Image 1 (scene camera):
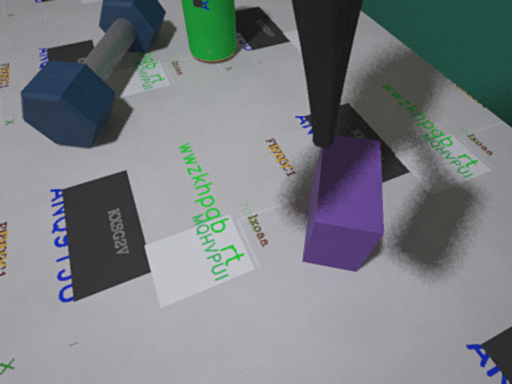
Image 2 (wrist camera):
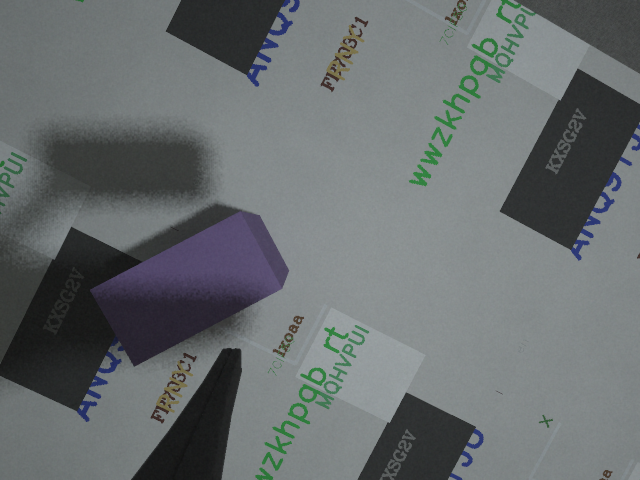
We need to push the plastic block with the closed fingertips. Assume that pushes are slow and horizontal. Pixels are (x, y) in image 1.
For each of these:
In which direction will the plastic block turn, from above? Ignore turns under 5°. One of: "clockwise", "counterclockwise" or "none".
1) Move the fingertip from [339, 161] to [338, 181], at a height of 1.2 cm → none
